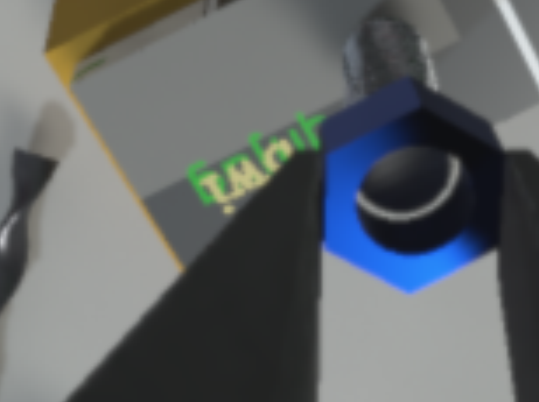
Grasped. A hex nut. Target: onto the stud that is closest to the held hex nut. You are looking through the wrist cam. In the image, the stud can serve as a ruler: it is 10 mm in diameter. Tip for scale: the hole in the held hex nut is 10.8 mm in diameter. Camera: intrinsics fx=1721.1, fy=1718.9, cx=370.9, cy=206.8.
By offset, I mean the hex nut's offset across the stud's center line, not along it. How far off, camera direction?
0.7 mm too close to the camera.
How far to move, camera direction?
0.7 mm away from the camera.
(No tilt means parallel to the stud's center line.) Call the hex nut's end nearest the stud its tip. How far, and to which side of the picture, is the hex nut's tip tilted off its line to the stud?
4° to the left
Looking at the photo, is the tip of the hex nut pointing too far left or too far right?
It's pointing too far left.
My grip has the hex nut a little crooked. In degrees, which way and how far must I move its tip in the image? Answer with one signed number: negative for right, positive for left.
-4°
